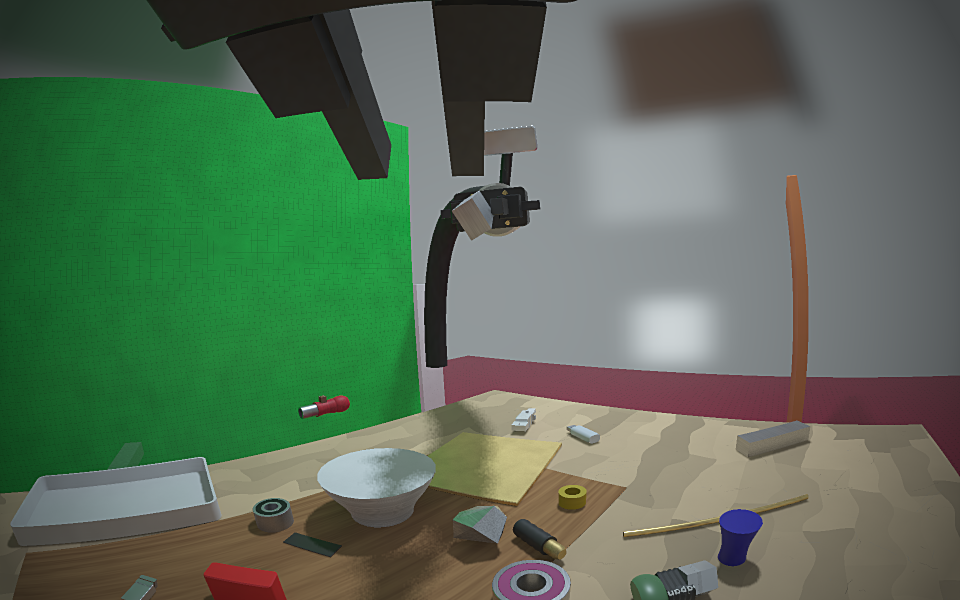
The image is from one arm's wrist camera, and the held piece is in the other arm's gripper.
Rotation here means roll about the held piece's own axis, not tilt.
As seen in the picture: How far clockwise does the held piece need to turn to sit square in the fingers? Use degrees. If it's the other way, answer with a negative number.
25.6
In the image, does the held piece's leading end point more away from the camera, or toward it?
Toward
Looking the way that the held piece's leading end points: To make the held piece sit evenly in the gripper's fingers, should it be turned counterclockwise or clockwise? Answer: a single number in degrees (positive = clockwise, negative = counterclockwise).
-25.6
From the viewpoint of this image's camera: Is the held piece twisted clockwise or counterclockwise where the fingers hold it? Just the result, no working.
Counterclockwise
